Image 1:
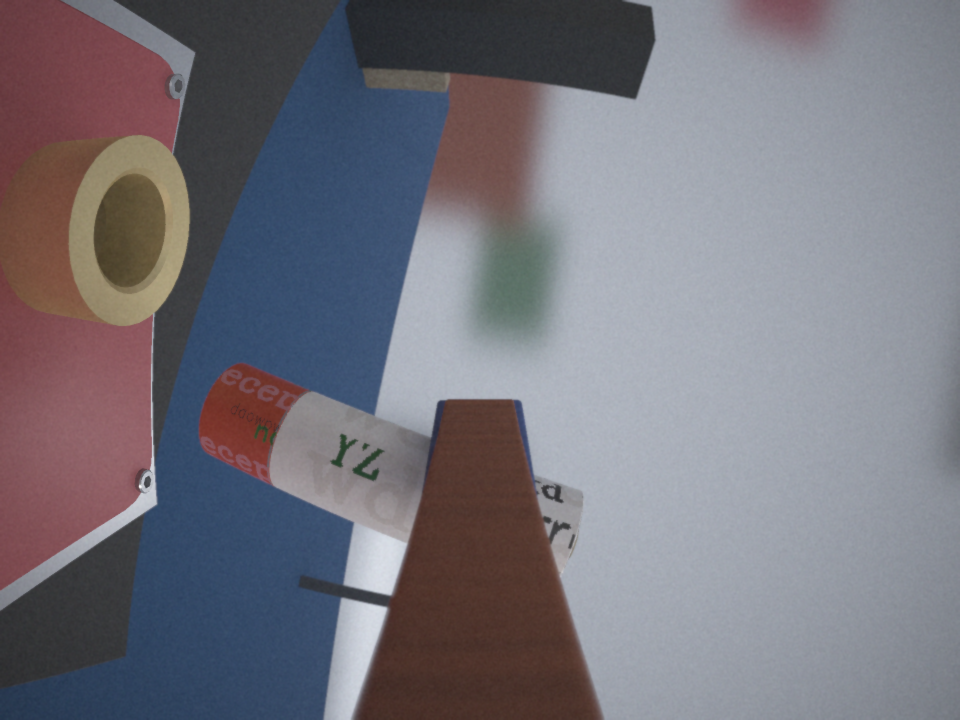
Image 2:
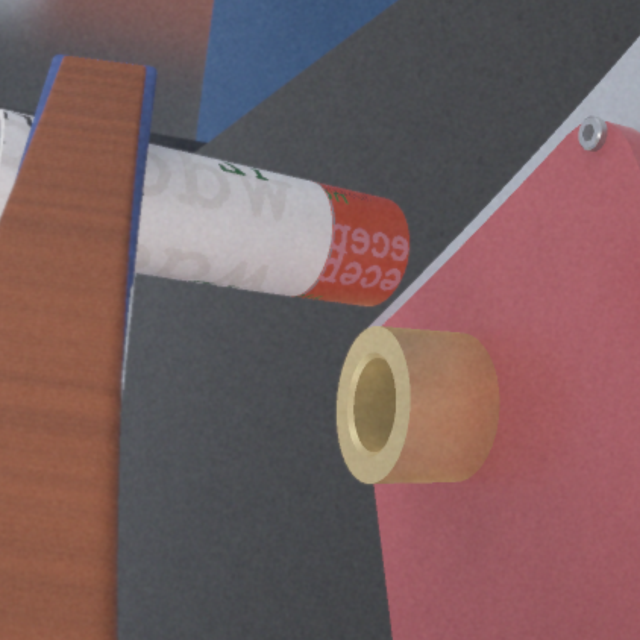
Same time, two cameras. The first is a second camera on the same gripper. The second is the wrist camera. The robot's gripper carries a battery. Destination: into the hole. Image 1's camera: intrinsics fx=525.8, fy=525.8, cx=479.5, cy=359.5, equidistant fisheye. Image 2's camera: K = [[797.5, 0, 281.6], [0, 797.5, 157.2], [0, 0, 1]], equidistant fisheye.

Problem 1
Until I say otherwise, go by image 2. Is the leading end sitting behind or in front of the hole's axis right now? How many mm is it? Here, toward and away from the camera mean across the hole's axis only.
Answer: in front, 20.5 mm
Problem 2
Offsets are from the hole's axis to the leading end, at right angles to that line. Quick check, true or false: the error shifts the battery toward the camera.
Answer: True
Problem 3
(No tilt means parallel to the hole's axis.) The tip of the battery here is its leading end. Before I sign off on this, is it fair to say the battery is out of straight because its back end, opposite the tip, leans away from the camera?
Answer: No
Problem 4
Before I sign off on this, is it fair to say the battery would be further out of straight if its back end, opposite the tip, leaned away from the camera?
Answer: No
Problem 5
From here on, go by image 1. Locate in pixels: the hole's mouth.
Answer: [136, 230]
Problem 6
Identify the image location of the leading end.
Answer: [227, 408]
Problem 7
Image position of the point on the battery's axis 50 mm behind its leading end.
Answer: [480, 513]
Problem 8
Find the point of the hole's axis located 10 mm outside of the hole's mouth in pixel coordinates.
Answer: [182, 233]
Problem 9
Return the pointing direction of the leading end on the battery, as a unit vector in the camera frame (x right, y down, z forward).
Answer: [-0.94, -0.33, 0.09]
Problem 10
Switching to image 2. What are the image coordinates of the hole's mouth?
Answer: [370, 404]
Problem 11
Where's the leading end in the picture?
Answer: [375, 252]
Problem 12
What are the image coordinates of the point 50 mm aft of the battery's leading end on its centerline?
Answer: [88, 197]
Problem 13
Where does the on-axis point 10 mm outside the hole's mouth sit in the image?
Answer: [323, 402]
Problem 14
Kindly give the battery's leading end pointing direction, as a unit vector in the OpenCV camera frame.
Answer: [0.85, 0.21, 0.49]
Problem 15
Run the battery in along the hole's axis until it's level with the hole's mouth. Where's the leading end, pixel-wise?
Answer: [437, 260]
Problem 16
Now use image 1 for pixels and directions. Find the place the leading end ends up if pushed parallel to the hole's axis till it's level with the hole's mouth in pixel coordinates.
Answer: [176, 397]
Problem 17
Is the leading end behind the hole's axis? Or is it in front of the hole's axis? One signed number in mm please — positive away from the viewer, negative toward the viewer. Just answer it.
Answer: +20.1
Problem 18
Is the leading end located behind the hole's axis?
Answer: yes
